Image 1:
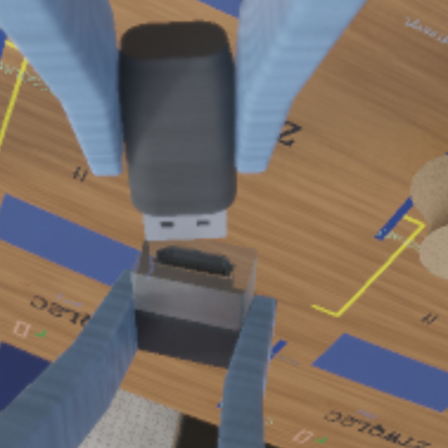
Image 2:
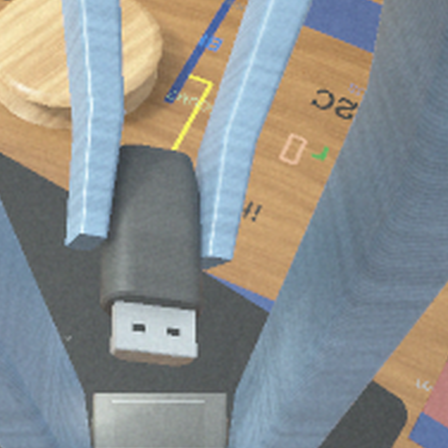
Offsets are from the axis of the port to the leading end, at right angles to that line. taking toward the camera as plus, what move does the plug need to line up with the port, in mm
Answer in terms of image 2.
-1.4 mm

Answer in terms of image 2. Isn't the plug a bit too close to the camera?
Yes

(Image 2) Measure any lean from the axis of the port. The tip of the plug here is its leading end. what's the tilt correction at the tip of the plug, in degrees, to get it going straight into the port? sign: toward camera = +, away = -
+5°

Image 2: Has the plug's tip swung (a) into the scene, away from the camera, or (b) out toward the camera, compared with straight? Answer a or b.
a

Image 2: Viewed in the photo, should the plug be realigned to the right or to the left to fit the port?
Right

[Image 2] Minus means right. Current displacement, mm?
1.2 mm

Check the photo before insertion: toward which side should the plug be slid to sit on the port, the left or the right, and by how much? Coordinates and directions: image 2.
The right, 1.2 mm
